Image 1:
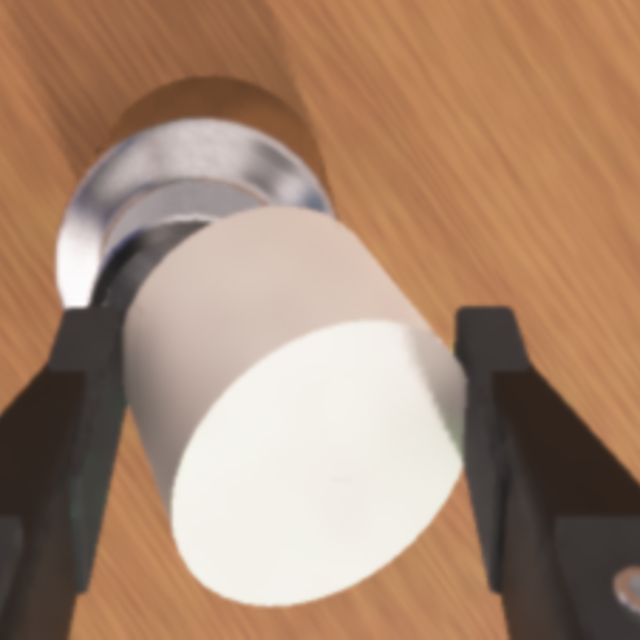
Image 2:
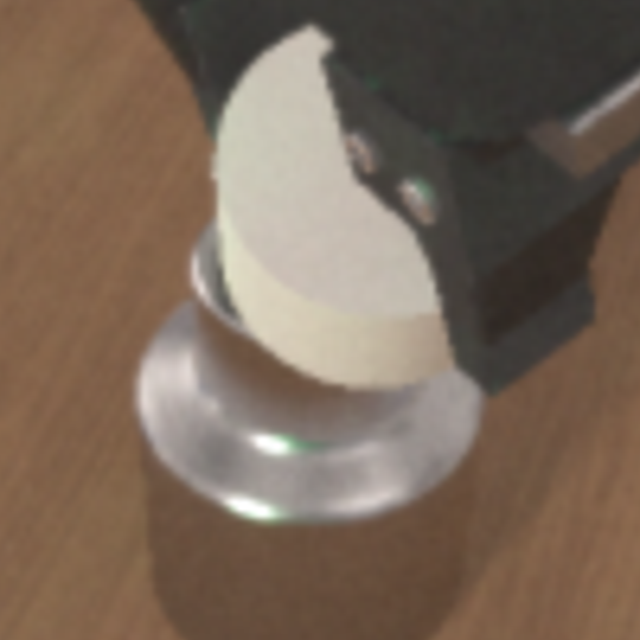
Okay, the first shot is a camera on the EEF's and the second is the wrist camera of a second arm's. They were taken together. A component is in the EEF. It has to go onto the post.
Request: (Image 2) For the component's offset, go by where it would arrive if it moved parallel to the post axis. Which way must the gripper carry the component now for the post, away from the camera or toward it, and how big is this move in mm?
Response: Away from the camera, 5 mm.
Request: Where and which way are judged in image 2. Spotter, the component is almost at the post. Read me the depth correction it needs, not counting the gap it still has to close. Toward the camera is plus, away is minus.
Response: -5 mm
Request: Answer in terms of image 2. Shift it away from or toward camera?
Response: Away
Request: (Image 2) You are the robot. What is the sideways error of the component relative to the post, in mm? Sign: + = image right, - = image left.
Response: +7 mm
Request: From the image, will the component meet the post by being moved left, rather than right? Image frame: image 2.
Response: Yes
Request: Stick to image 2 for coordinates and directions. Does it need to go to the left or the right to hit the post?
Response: left
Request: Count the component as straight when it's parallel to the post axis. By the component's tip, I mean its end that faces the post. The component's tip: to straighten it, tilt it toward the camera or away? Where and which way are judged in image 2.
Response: Toward, by 24°.
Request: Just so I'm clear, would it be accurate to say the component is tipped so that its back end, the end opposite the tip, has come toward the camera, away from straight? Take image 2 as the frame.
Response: Yes
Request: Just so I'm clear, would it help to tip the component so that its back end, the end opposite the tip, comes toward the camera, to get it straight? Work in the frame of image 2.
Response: No
